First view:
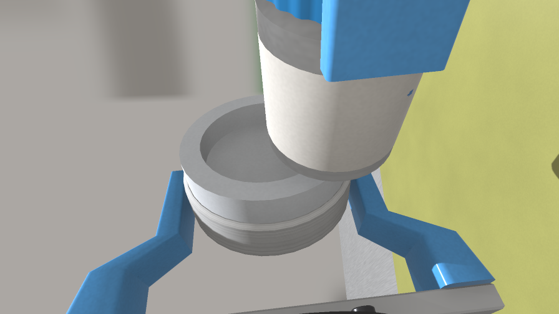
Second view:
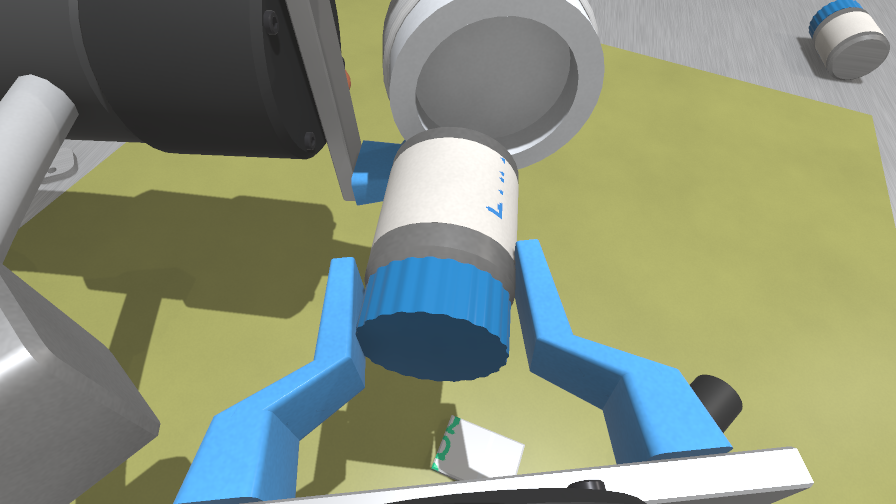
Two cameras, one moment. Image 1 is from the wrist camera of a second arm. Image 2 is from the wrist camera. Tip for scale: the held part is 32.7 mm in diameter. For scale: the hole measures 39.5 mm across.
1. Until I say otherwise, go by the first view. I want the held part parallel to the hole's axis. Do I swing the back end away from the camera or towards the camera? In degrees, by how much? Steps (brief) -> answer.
Leading end at (329,134)
10 mm back along its center line: (332,107)
If it were straight, that would be at (330,102)
The difference has a component of 4.2 px towards the camera
At about 2.21 px/mm, that's 4.2 / 2.21 = 1.9 mm
Its back end leans asin(1.9 / 10) = 11° that way, so its leading end points away from the camera
Final answer: away, 11 degrees

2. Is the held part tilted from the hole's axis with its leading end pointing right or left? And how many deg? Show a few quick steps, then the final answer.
Leading end at (329,134)
10 mm back along its center line: (332,107)
If it were straight, that would be at (330,102)
The difference has a component of 1.1 px right
At about 4.11 px/mm, that's 1.1 / 4.11 = 0.3 mm
Its back end leans asin(0.3 / 10) = 2° that way, so its leading end points left
Final answer: left, 2 degrees

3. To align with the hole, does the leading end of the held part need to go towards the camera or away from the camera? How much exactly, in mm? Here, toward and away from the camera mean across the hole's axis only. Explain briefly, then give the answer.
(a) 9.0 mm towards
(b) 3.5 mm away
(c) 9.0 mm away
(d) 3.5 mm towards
The first view: leading end at (329,134), hole at (264,136)
The second view: leading end at (455,172), hole at (496,96)
Let g be the gap along the axis, d the offset away from the first view's camera, and s the offset to the right in the first view
s ≈ 18.5 mm
In the first view it looks -1.4 mm out along the axis: 0.8 g + 0.6 d - 0.07 s = -1.4
In the second view it looks -14.9 mm across the axis (right is positive): 0.94 d - 0.35 s = -14.9
Solving: g = 6.6 mm, d = -9.0 mm
Final answer: c
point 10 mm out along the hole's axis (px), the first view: (261,108)
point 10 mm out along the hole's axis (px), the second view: (503,122)
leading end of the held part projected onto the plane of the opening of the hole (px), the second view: (453,155)
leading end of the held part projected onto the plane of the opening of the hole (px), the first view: (327,153)
